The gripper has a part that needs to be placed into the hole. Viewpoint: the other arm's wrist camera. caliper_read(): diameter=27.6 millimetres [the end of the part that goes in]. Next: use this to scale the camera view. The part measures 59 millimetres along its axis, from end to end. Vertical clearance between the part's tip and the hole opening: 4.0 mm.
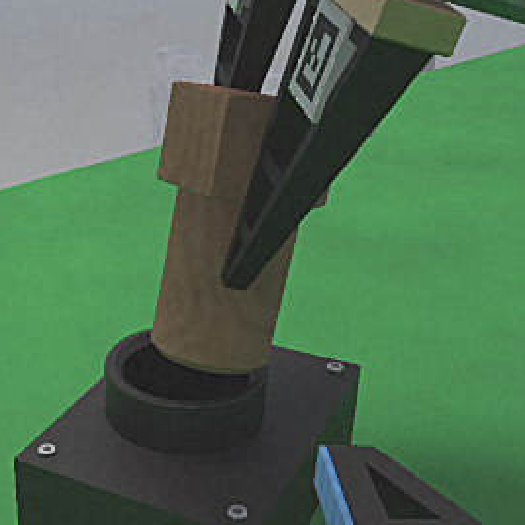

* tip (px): [207, 355]
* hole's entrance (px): [185, 362]
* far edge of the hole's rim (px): [187, 332]
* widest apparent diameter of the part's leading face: 102 px
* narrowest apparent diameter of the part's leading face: 31 px
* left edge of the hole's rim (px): [122, 359]
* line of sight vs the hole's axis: 60°
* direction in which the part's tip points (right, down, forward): [-0.17, 0.94, 0.30]
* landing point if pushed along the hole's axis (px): [206, 370]

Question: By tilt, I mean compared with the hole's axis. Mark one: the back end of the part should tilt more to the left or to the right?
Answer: left

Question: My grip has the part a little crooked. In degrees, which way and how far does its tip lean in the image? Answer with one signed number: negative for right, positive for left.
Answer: 8°

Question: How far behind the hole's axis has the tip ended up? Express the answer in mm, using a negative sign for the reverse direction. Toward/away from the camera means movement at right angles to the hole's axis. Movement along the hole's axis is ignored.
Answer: -3.2

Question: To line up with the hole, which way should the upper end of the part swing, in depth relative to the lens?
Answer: Toward the lens

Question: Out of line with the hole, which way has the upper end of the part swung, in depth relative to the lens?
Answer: Away from the lens
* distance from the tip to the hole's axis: 5.9 mm
